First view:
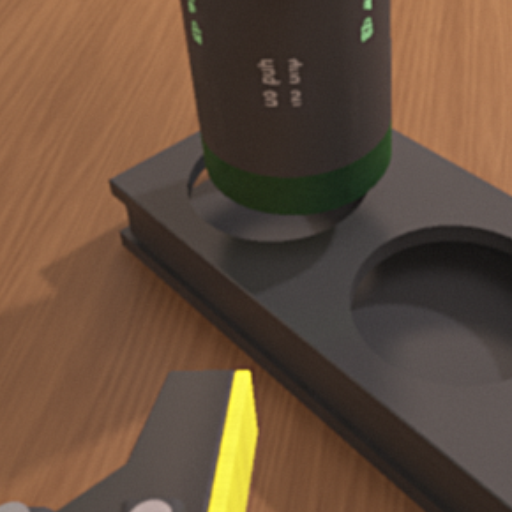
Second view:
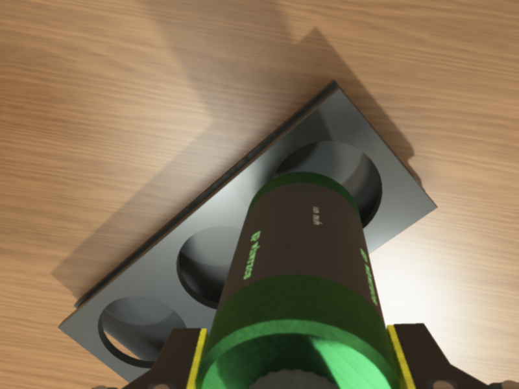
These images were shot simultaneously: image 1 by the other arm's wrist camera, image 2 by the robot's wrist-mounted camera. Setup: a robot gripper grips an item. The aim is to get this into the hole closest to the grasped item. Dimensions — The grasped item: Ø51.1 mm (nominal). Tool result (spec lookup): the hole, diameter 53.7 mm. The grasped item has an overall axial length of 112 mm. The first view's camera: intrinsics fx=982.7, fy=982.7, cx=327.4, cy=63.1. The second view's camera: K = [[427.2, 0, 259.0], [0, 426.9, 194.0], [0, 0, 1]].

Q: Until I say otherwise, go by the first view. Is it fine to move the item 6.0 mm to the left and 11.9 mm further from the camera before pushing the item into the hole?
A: Not yet. Tilt the item's tail end 3° further from the camera, pivoting on its leading end. Then make that move, and push it straight in.
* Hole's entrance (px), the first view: [279, 177]
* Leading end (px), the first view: [298, 155]
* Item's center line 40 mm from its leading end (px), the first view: [289, 33]
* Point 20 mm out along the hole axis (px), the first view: [274, 122]
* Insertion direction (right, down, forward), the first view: [0.05, 0.84, 0.54]
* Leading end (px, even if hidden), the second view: [302, 222]
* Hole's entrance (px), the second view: [325, 194]
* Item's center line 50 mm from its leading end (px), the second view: [300, 287]
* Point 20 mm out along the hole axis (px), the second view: [329, 212]
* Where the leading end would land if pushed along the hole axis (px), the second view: [301, 206]
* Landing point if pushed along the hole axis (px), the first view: [302, 202]
